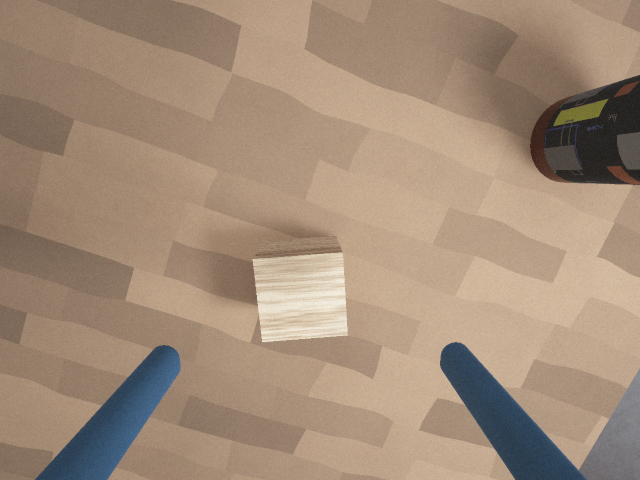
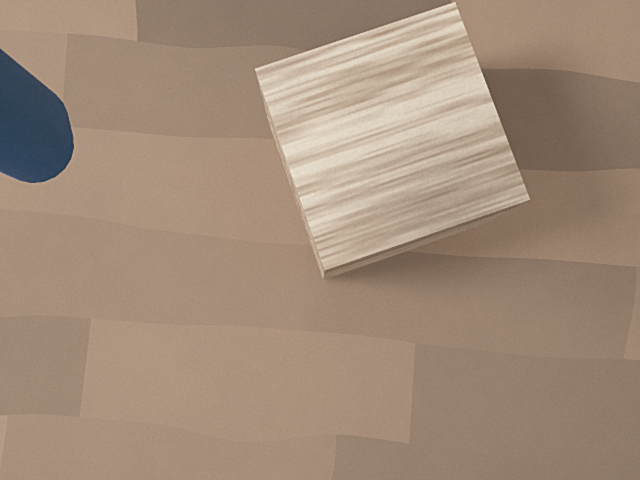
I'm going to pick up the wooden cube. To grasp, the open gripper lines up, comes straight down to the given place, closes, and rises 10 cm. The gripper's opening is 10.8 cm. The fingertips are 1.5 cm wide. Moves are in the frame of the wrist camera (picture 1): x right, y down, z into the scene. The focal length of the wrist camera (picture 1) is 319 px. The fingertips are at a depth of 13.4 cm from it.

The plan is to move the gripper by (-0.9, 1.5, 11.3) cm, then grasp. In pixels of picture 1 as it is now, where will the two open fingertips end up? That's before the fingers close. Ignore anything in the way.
(233, 324) and (372, 323)

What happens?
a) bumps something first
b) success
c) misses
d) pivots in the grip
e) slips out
e
